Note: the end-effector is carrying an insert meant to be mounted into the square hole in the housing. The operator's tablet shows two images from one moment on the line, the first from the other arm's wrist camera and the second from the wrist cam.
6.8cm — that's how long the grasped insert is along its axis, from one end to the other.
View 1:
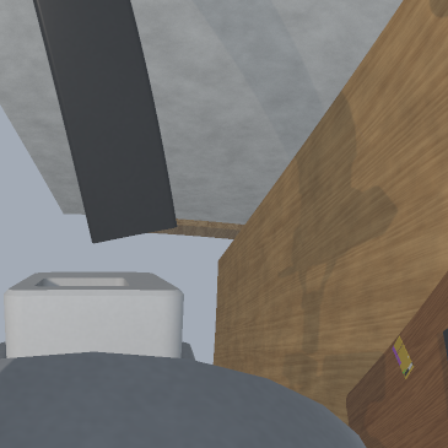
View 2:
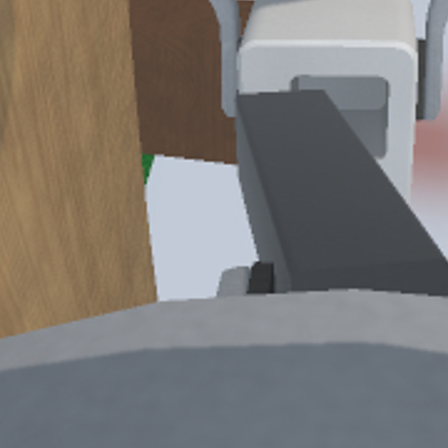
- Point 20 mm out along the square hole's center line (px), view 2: (334, 180)
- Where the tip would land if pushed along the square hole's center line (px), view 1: (130, 283)
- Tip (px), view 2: (281, 135)

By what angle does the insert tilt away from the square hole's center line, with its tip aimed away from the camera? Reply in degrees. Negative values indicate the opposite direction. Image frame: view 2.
15.4

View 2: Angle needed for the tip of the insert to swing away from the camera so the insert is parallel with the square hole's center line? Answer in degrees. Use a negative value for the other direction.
-15.4
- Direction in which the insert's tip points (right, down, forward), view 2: [-0.22, -0.47, 0.85]
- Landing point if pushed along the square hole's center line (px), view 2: (287, 104)
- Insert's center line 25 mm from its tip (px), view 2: (303, 185)
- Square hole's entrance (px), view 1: (82, 281)
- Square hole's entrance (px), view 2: (339, 118)
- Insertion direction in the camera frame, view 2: [0.00, -0.68, 0.73]
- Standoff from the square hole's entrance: 10.9 mm

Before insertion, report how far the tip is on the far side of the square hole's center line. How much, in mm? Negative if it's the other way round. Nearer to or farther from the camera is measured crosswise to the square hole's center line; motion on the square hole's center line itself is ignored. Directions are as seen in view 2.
-1.8
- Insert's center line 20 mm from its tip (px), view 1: (109, 122)

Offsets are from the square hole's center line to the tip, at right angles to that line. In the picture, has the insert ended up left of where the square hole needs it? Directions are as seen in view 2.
Yes

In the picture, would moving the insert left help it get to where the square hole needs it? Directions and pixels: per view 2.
No
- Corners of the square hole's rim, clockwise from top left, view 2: (289, 75), (389, 76), (386, 160), (291, 159)
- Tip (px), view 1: (131, 226)

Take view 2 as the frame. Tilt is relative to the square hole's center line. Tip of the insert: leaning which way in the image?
Left

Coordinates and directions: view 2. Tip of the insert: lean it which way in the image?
Right

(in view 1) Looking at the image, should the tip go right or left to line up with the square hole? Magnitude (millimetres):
9.2 mm left

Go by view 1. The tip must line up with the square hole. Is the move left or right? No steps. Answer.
Left

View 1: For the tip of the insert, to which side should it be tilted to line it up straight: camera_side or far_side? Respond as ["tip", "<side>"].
["tip", "camera_side"]

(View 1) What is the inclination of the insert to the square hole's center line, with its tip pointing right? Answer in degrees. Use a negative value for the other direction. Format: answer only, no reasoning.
12.0

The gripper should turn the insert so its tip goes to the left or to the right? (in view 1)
So the tip goes to the left.
